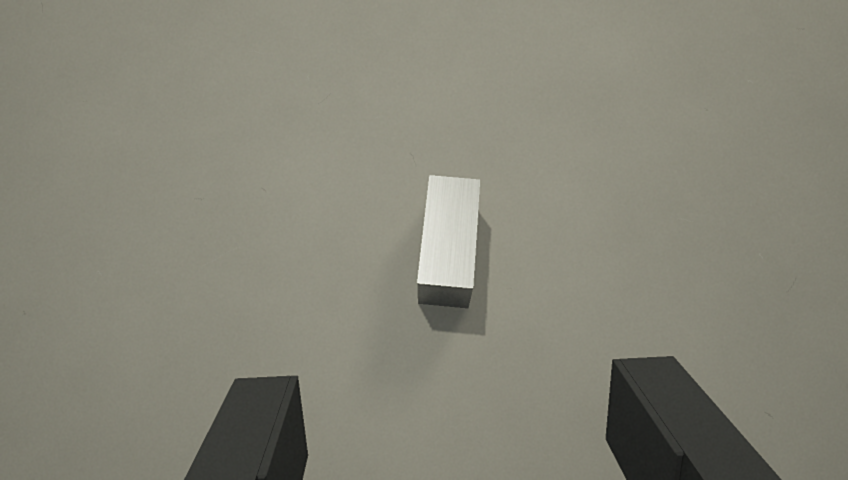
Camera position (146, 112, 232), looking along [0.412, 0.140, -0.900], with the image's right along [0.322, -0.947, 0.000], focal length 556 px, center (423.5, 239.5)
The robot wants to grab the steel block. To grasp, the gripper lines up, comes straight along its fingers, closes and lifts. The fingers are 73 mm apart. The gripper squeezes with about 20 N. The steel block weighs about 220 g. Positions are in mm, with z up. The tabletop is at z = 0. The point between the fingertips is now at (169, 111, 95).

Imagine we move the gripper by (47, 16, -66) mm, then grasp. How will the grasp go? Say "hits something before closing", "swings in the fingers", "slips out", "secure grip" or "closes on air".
closes on air
